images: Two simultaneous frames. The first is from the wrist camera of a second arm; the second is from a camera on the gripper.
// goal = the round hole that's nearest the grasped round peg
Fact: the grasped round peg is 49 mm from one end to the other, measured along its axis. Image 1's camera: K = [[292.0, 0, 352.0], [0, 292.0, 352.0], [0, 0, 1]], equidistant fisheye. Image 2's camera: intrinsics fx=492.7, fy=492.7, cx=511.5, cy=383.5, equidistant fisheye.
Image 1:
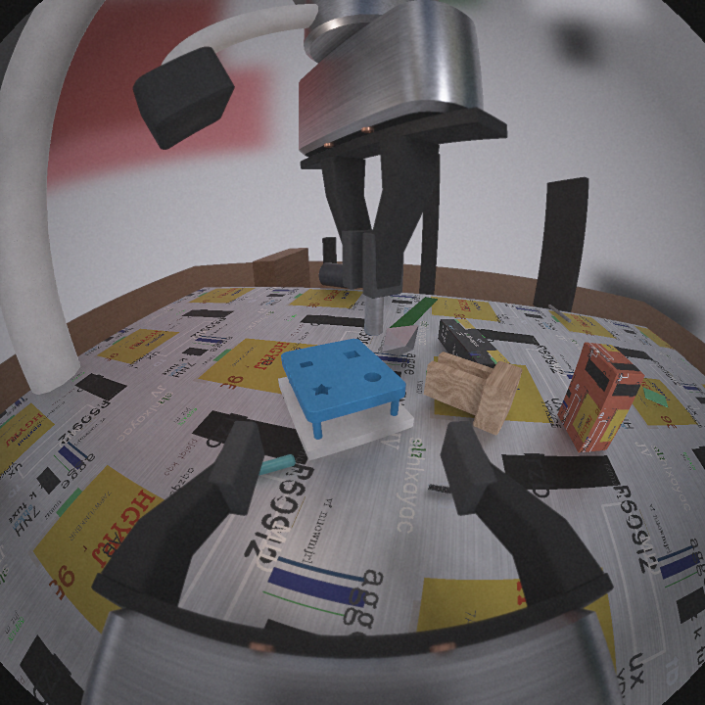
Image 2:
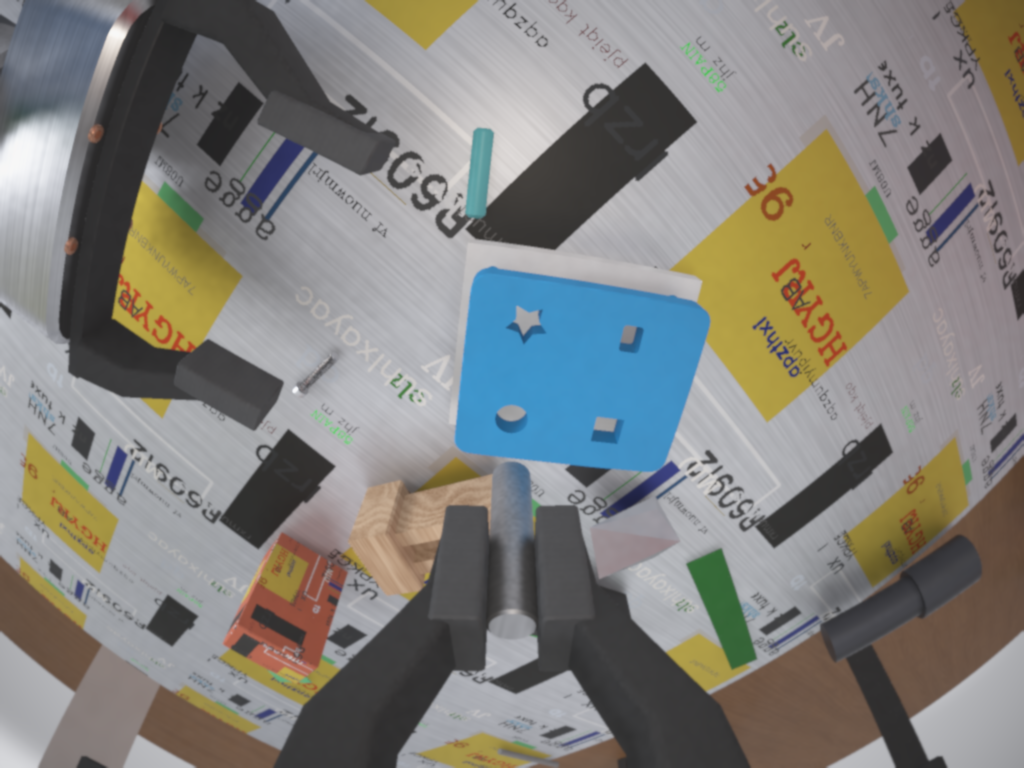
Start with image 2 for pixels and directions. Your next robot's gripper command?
It's lined up and straight, so push it straight in.
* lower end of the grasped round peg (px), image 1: (373, 332)
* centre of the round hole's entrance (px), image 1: (372, 377)
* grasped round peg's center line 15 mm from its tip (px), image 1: (374, 306)
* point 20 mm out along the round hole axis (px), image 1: (373, 347)
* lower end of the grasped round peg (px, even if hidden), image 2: (511, 475)
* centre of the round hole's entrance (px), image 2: (511, 419)
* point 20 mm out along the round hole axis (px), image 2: (511, 455)
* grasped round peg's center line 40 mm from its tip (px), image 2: (512, 592)
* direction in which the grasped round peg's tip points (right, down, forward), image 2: [0.00, -0.45, 0.89]
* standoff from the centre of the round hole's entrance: 29 mm
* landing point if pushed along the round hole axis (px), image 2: (511, 419)
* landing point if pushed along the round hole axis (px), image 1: (372, 377)
